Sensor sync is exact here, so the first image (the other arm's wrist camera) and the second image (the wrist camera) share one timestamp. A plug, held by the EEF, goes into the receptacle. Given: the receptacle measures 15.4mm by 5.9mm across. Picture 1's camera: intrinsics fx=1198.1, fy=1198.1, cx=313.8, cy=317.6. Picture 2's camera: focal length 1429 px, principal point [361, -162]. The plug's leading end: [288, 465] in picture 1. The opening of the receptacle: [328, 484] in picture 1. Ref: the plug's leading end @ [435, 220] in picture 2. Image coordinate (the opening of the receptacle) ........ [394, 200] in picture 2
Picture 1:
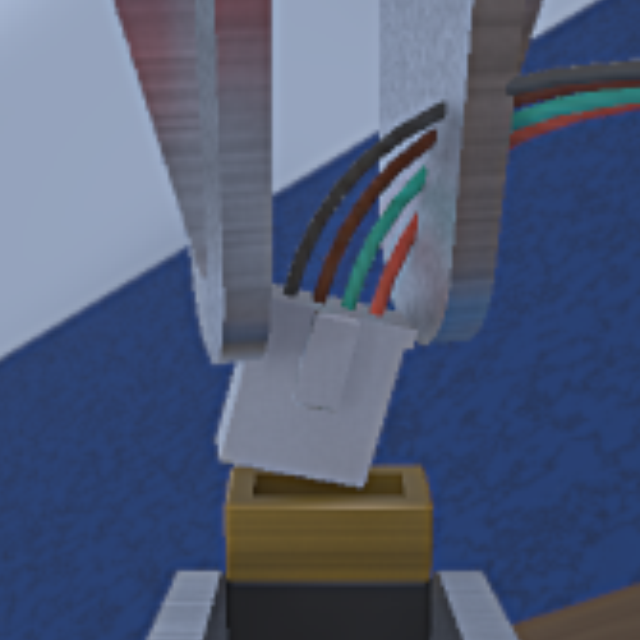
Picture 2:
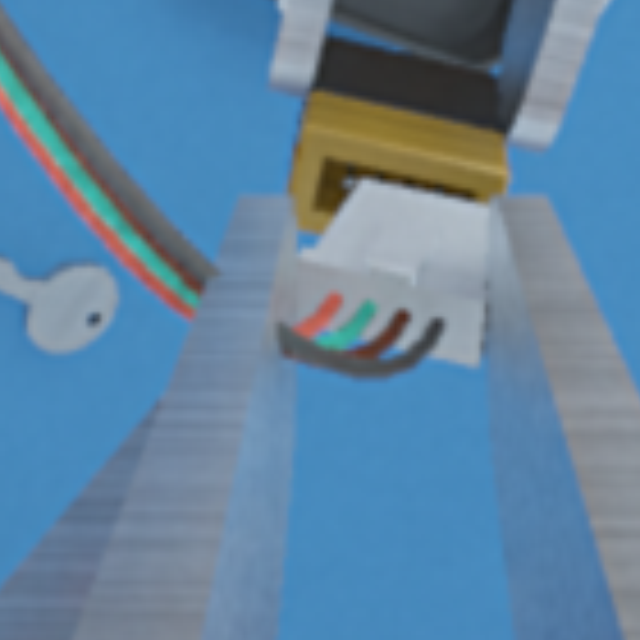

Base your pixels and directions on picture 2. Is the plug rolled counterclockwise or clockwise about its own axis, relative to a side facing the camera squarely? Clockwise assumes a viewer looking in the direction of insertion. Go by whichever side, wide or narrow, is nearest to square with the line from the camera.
Counterclockwise
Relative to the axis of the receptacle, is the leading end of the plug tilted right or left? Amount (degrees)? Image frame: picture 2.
Right, 14.3°
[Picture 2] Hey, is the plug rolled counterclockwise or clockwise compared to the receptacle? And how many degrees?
Counterclockwise, 8.2°
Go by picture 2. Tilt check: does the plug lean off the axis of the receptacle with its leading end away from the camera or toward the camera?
Away
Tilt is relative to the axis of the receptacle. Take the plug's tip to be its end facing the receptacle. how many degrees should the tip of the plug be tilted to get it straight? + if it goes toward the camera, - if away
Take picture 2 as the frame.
+3.3°
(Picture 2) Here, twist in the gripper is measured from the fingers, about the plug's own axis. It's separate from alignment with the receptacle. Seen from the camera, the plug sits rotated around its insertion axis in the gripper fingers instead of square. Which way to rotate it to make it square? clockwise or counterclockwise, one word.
counterclockwise
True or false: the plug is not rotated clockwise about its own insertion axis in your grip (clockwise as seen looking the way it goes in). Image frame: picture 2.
False
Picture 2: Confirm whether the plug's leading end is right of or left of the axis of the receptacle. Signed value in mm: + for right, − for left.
+4.0
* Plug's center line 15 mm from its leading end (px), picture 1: [326, 328]
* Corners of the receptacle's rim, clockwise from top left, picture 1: [255, 473], [401, 473], [405, 495], [252, 495]
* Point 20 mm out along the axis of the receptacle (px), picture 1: [329, 295]
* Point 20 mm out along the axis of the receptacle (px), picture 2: [390, 319]
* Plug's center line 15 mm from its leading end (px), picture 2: [394, 297]
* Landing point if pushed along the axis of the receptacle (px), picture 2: [435, 209]
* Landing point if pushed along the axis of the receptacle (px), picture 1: [288, 484]
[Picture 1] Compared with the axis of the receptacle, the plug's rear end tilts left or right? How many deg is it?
Right, 14.7°
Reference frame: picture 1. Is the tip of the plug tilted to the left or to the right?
The tip is tilted to the left.
